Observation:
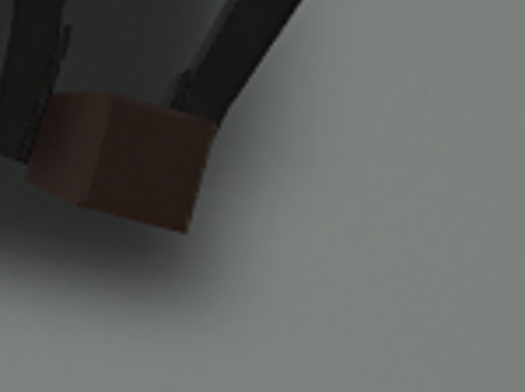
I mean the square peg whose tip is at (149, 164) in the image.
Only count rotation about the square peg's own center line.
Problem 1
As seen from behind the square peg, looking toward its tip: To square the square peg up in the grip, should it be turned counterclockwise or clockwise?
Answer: Counterclockwise
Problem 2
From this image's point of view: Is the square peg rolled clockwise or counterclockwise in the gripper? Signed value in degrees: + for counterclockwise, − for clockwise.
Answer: 5
